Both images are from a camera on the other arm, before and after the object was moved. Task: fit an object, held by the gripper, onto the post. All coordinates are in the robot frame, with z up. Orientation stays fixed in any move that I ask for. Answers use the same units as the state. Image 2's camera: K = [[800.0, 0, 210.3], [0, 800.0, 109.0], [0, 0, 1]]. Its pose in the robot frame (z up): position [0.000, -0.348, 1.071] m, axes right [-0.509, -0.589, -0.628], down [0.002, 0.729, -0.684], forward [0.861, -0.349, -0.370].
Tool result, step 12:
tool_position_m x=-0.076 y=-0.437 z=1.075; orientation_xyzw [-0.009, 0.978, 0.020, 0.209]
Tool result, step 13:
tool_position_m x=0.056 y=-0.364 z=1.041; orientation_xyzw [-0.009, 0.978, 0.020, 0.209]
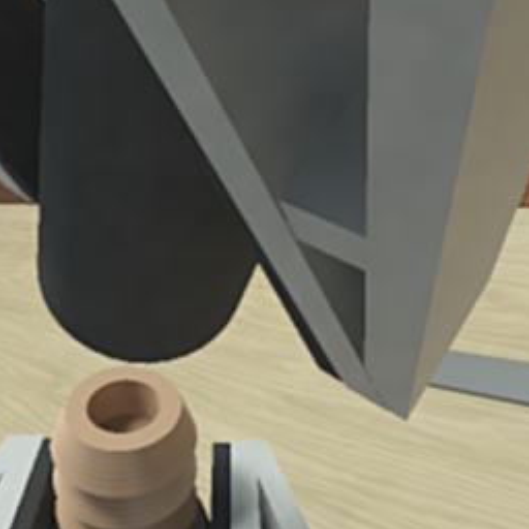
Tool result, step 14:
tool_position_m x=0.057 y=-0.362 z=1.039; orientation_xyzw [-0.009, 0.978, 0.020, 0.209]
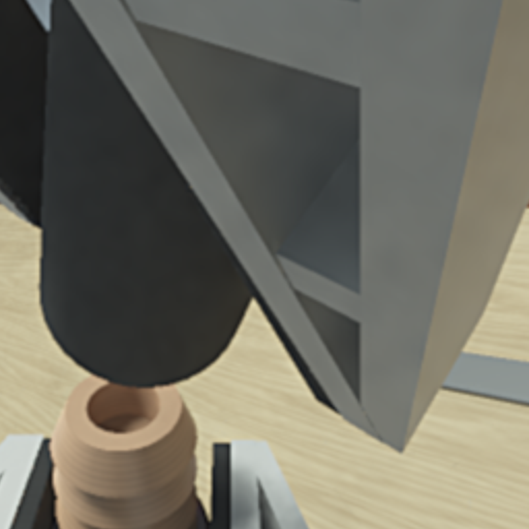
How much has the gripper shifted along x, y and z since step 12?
x=0.133 y=0.075 z=-0.036
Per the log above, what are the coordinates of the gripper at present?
x=0.057 y=-0.362 z=1.039
